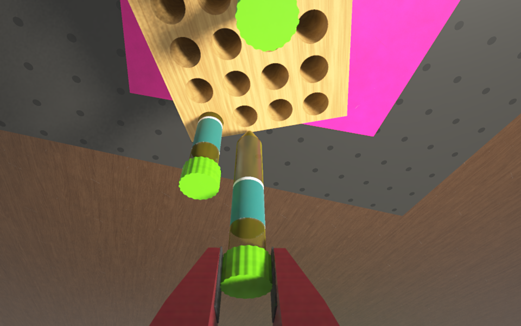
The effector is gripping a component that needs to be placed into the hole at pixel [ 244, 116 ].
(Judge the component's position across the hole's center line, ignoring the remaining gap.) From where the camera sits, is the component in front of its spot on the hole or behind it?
behind
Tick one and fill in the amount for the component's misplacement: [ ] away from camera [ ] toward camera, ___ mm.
Away from camera, 12.3 mm
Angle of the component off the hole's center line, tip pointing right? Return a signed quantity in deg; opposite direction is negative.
0.9
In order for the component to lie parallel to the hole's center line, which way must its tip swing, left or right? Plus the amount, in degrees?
0.9° left
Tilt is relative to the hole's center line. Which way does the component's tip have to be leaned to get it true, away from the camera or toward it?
Toward
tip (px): [249, 133]
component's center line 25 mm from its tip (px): [249, 153]
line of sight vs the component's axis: 34.0°
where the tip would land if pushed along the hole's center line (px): [249, 130]
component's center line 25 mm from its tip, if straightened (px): [249, 154]
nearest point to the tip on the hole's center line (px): [244, 118]
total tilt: 2.2°
